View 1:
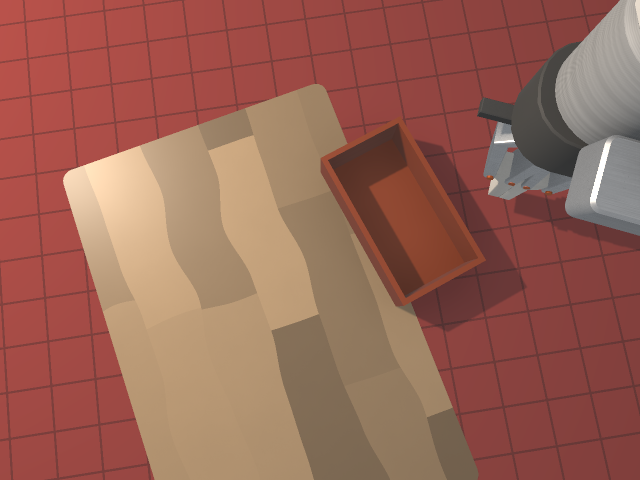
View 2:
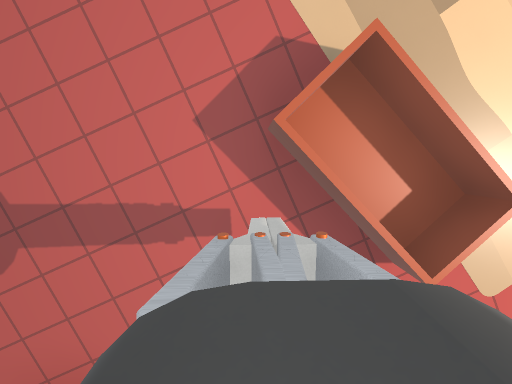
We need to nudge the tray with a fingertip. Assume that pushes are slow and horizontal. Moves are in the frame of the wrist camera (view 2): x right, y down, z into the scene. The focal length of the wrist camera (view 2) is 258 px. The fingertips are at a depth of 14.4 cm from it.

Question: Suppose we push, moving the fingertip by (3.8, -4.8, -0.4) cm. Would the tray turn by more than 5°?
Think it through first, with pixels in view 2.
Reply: The push goes from (265, 232) to (335, 145).
In view 2, it goes mostly up.
The center of mass is at (382, 162). Projected to the push's height, it's at (391, 161).
The push's line passes left of the center of mass.
Pushing up, left of the center of mass, turns it clockwise.
Answer: Yes.
